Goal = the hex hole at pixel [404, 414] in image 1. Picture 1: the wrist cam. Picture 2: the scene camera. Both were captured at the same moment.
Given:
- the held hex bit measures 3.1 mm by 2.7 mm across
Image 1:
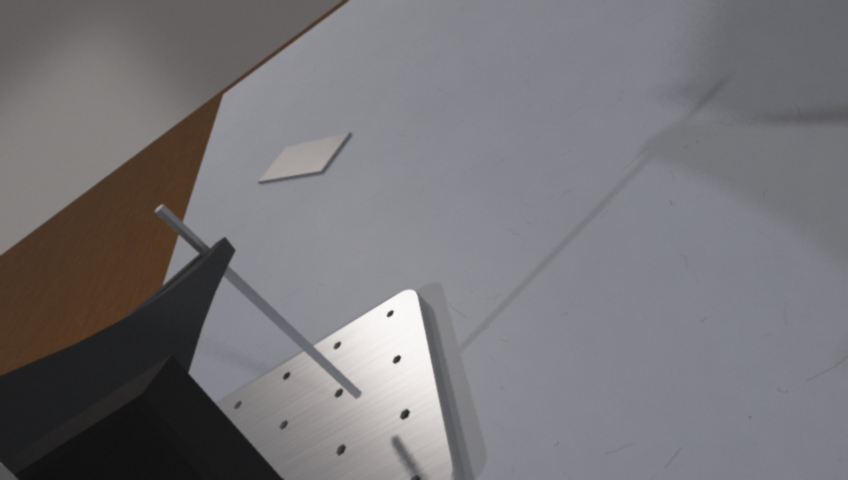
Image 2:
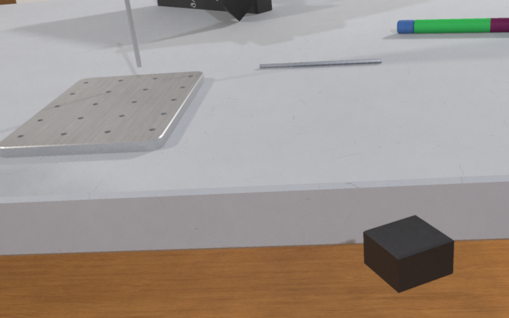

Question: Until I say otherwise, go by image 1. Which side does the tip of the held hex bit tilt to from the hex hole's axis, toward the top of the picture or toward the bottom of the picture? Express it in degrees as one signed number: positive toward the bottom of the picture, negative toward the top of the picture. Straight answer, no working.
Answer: 1
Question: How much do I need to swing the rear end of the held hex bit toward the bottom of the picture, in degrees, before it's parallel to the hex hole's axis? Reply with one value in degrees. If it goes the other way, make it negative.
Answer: 1
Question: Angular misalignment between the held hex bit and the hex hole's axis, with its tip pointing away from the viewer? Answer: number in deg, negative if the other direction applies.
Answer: -1
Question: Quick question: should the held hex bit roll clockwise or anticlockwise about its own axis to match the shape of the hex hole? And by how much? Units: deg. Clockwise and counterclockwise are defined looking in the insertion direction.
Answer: Hard to tell from this view: probably between 17° clockwise and 17° anticlockwise. I'd look again from closer, or from another side.
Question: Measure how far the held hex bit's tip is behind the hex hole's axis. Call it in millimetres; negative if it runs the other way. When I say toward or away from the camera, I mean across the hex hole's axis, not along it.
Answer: 10.1
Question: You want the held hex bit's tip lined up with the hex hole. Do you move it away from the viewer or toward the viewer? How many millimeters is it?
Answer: toward, 10.1 mm
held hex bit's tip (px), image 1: (358, 395)
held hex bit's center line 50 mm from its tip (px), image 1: (249, 293)
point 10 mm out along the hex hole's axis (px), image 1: (386, 397)
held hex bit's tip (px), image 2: (139, 67)
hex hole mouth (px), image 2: (155, 78)
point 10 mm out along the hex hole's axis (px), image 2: (152, 63)
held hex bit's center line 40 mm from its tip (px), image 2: (127, 3)
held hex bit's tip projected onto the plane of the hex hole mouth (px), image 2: (142, 83)
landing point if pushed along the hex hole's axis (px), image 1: (378, 412)
